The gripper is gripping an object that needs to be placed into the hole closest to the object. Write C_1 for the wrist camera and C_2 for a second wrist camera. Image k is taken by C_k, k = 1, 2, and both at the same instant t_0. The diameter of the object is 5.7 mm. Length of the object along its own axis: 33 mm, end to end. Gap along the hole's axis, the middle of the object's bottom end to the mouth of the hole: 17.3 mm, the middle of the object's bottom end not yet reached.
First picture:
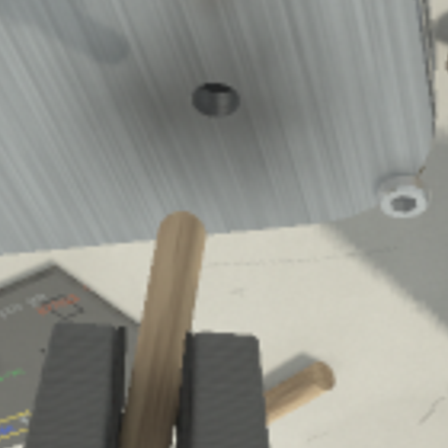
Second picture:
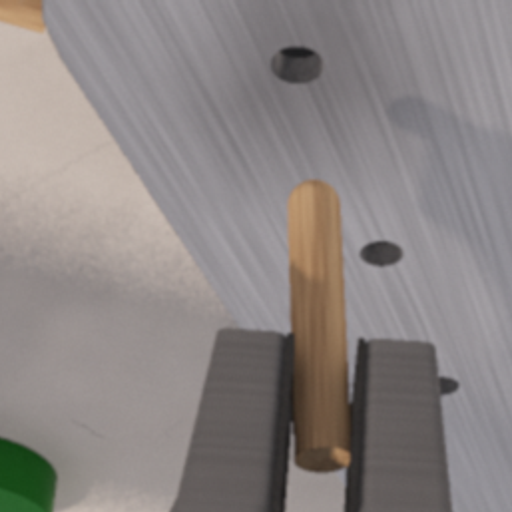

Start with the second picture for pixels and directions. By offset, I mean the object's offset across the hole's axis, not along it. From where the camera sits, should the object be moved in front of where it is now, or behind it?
behind
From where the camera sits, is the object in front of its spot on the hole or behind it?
in front
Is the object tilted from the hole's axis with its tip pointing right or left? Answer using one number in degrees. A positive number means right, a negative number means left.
-3
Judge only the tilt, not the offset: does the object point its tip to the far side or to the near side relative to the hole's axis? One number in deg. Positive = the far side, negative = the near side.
0
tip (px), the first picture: (185,216)
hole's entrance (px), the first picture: (215,100)
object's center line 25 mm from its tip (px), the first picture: (152,401)
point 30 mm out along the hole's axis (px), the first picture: (195,306)
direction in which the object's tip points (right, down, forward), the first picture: [0.15, -0.88, 0.45]
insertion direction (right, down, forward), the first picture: [0.09, -0.89, 0.45]
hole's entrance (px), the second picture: (297,65)
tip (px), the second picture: (313,185)
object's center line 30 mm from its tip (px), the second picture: (322,435)
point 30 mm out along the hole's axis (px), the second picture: (288,288)
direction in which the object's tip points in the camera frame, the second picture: [-0.04, -0.90, 0.44]
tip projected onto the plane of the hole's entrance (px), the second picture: (316,61)
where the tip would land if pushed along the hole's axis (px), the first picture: (197,102)
